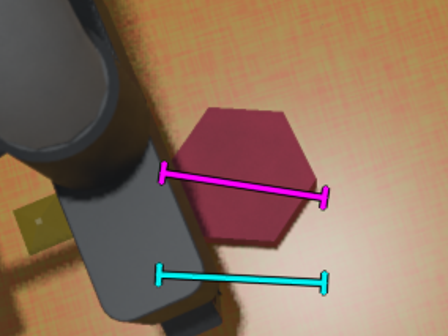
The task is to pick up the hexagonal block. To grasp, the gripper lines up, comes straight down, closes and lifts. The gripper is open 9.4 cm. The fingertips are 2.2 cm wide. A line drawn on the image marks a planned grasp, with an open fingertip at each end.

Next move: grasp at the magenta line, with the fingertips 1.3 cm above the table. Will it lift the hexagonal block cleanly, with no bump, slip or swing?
Yes.
